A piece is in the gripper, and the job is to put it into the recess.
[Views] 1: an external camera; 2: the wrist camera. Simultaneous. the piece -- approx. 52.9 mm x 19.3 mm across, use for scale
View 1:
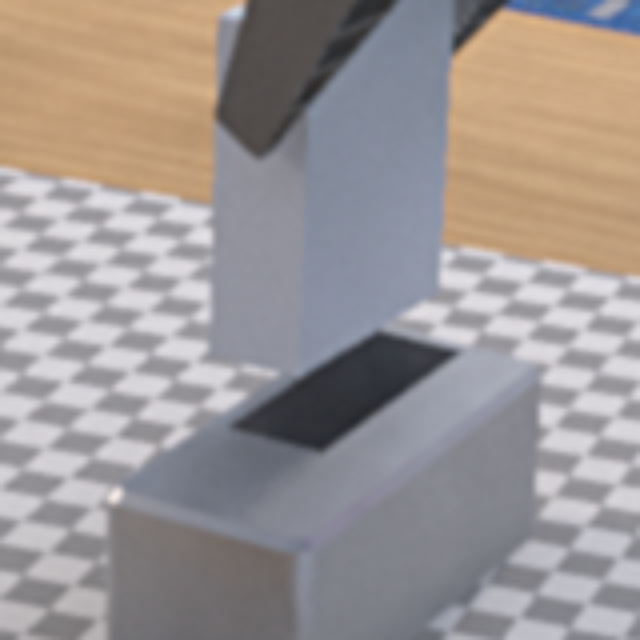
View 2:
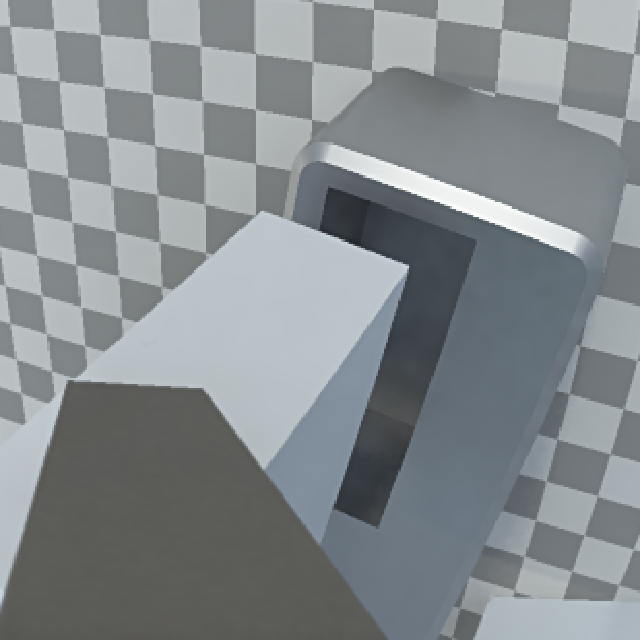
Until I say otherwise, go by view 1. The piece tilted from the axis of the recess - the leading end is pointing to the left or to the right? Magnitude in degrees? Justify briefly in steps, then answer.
Leading end at (327, 325)
30 mm back along its center line: (333, 176)
If it were straight, that would be at (331, 178)
The difference has a component of 2.1 px to the right
At about 5.38 px/mm, that's 2.1 / 5.38 = 0.4 mm
Its tail end leans asin(0.4 / 30) = 1° that way, so its leading end points to the left
So: 1° left
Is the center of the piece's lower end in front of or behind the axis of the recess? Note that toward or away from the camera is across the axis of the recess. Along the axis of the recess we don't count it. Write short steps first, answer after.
View 1: leading end at (327, 325), recess at (348, 388)
View 2: leading end at (294, 404), recess at (358, 374)
Let g be the gap along the axis, d the offset away from view 1's camera, and s the offset to the right in view 1
s ≈ -4.3 mm
In view 1 it looks 11.9 mm out along the axis: 0.91 g + 0.42 d = 11.9
In view 2 it looks 7.9 mm out along the axis: 0.63 g - 0.57 d - 0.53 s = 7.9
Solving: g = 11.7 mm, d = 3.0 mm
So: behind
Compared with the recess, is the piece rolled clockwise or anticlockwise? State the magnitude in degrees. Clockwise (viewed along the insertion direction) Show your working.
Across its leading end, its midline runs from (286, 315) to (368, 335)
Matched to the recess, that would run from (286, 315) to (368, 335)
So it's rolled about 0°
So: 0°
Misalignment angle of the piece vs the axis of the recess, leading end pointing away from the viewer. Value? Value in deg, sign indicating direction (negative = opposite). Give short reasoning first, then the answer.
Leading end at (327, 325)
30 mm back along its center line: (333, 176)
If it were straight, that would be at (331, 178)
The difference has a component of 2.4 px away from the viewer
At about 1.95 px/mm, that's 2.4 / 1.95 = 1.2 mm
Its tail end leans asin(1.2 / 30) = 2° that way, so its leading end points toward the viewer
So: -2
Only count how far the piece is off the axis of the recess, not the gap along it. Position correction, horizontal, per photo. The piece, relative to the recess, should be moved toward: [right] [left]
Right
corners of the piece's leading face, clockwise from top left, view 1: (213, 356), (355, 276), (434, 295), (297, 378)
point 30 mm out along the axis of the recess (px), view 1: (352, 243)
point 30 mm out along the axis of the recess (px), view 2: (272, 506)
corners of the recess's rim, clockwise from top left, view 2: (328, 186), (476, 240), (377, 528), (263, 477)
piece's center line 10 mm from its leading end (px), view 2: (263, 444)
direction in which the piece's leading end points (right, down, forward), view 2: [0.53, -0.46, 0.71]
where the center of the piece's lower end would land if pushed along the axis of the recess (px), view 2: (325, 358)
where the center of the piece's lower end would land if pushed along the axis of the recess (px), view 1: (326, 381)
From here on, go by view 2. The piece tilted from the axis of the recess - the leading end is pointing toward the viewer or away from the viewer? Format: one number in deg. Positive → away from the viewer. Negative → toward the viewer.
2
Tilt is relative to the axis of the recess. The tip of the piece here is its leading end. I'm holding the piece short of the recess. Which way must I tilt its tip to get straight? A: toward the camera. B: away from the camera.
A
